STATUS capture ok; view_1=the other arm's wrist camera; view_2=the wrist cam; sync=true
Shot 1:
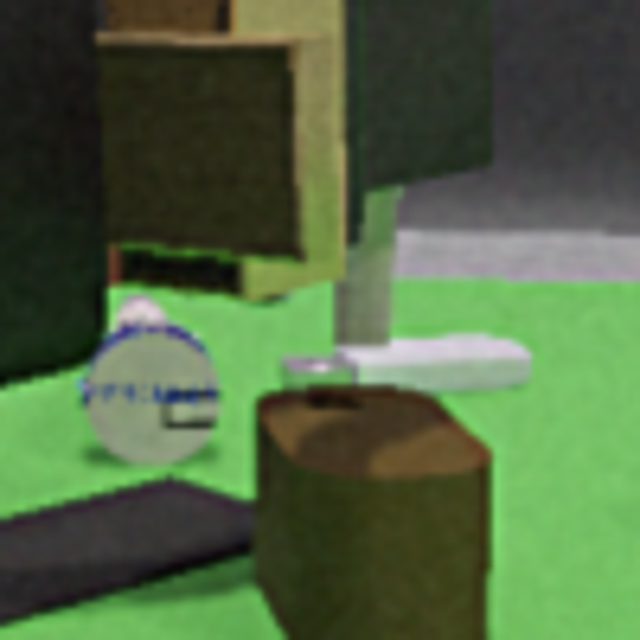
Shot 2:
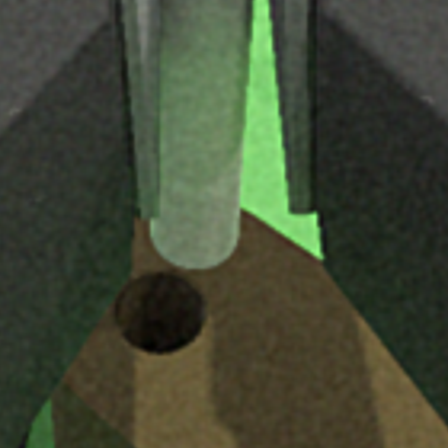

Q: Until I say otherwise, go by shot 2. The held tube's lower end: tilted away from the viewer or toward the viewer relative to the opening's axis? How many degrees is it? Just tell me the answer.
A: 0°
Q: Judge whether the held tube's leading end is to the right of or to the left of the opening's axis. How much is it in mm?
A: 3 mm right
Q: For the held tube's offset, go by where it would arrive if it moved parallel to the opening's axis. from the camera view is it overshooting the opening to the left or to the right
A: to the right
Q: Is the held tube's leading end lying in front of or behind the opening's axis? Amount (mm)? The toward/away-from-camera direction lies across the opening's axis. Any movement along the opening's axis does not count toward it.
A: 2 mm behind
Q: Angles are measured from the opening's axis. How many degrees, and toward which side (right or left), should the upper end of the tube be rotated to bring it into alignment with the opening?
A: 2° to the left
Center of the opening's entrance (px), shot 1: [333, 402]
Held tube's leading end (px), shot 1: [361, 342]
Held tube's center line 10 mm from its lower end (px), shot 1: [364, 270]
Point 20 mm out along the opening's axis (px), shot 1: [334, 259]
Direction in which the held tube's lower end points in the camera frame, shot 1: [-0.03, 0.96, 0.29]
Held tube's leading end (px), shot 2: [194, 230]
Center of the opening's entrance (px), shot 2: [159, 309]
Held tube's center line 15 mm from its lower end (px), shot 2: [200, 112]
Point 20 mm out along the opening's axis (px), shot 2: [155, 158]
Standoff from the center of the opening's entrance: 9 mm
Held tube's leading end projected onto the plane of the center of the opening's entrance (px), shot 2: [194, 293]
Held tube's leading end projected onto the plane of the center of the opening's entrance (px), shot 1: [360, 403]
